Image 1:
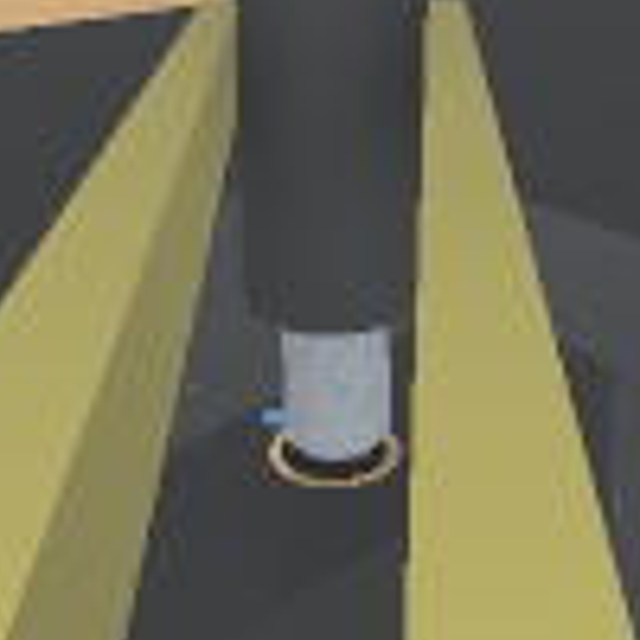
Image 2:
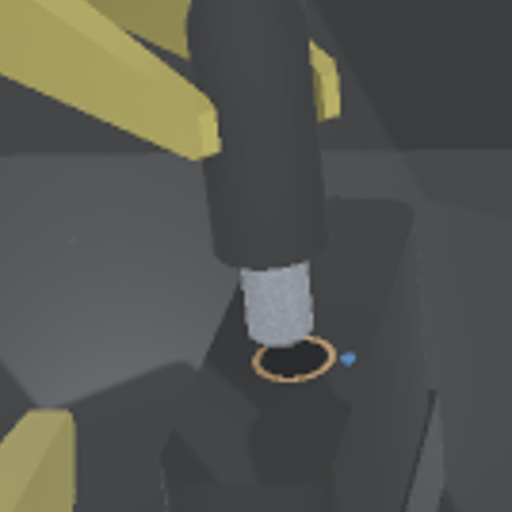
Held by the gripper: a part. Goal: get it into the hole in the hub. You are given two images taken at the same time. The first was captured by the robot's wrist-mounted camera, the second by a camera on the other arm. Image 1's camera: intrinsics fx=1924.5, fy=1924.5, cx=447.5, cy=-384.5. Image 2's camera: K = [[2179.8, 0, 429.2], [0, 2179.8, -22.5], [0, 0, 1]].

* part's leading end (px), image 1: (337, 439)
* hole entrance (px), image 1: (334, 450)
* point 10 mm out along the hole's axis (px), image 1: (336, 339)
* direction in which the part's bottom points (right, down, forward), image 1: [0.00, 0.99, 0.17]
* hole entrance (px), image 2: (294, 358)
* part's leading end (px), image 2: (282, 336)
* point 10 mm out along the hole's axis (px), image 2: (287, 294)
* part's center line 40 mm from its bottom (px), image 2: (250, 61)
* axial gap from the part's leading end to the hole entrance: 2 mm
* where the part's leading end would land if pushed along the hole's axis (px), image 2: (283, 351)
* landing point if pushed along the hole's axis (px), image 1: (336, 466)
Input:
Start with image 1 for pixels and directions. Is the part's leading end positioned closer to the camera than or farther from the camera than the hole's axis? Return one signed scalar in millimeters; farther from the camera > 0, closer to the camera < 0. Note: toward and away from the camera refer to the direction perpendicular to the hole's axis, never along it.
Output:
-2
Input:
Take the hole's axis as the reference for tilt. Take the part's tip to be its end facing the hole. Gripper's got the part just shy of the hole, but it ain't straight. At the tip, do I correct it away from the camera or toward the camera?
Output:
Toward
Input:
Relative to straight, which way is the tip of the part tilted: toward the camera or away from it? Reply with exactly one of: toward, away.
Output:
away
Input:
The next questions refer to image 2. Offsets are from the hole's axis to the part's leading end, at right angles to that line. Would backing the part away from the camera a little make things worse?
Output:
Yes
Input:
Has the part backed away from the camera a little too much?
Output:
Yes
